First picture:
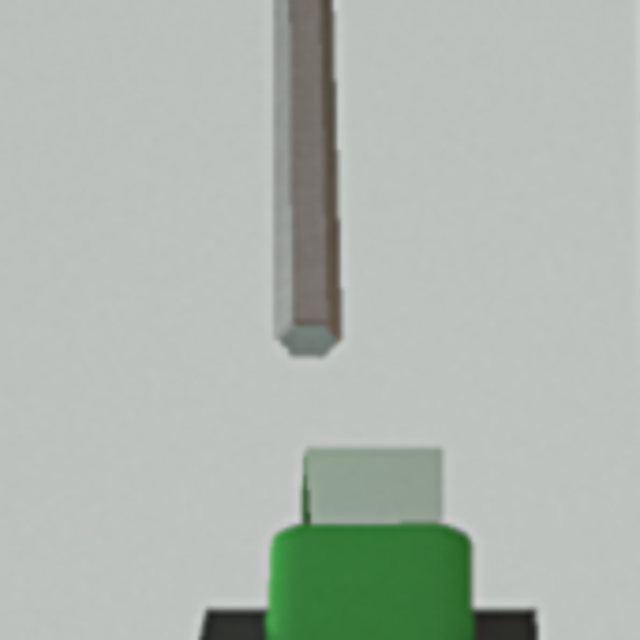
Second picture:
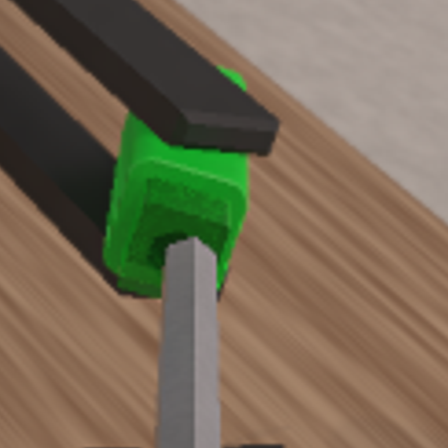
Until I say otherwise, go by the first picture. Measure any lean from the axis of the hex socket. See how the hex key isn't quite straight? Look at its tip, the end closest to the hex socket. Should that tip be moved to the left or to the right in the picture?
Left
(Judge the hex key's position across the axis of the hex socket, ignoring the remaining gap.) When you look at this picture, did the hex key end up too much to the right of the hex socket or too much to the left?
left
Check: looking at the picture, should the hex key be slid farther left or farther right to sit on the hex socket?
Farther right
